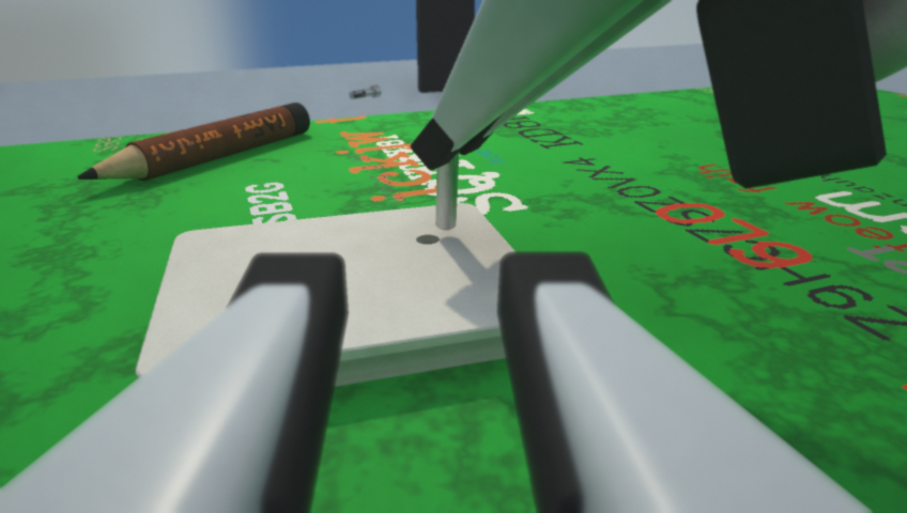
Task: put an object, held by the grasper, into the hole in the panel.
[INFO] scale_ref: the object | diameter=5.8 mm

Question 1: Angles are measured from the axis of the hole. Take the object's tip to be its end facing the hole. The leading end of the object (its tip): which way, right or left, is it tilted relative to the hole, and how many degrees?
Left, 2°

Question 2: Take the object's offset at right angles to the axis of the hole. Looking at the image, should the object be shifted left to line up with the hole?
Yes

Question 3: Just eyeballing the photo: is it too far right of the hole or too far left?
It's too far right.

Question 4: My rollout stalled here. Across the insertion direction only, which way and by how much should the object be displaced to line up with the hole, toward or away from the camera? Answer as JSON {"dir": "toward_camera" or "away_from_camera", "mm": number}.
{"dir": "toward_camera", "mm": 2.2}

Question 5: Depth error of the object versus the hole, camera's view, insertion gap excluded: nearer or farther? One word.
farther
